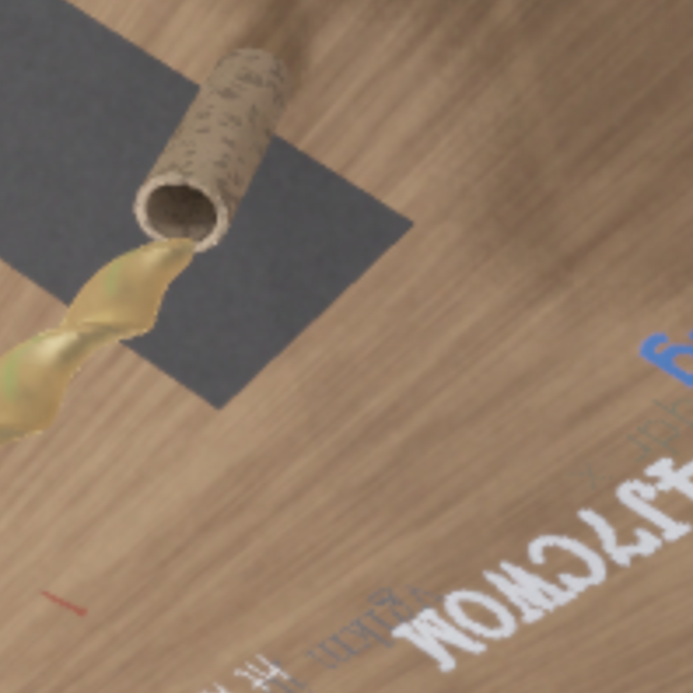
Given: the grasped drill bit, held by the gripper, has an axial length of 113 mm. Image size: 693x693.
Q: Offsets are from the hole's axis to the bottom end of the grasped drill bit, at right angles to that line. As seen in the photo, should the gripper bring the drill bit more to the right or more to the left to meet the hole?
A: It should bring it more to the left.
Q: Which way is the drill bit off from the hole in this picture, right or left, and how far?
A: Right, 1.8 mm
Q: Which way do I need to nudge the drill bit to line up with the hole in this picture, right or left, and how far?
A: Left, 1.8 mm
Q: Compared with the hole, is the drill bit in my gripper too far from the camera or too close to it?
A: It's too close to the camera.
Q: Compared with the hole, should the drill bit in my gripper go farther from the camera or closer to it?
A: It should go farther from the camera.
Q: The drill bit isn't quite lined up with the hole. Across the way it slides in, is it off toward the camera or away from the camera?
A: toward
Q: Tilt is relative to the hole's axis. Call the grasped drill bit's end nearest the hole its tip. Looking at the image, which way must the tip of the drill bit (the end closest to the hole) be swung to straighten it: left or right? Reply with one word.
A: left
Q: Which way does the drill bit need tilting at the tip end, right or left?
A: Left
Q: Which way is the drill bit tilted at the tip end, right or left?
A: Right
